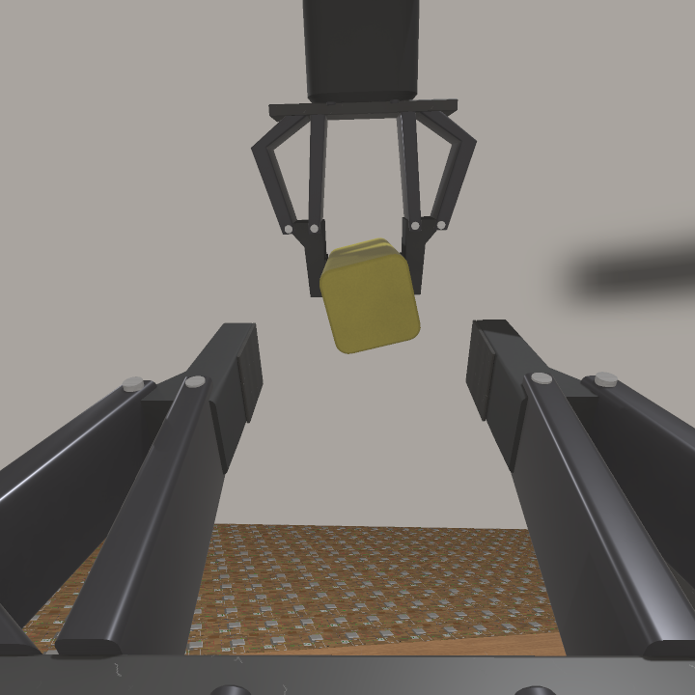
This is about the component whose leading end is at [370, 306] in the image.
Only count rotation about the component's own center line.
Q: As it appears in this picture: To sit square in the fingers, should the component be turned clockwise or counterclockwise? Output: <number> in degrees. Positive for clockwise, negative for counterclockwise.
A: 13
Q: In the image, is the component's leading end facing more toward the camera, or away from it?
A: Toward
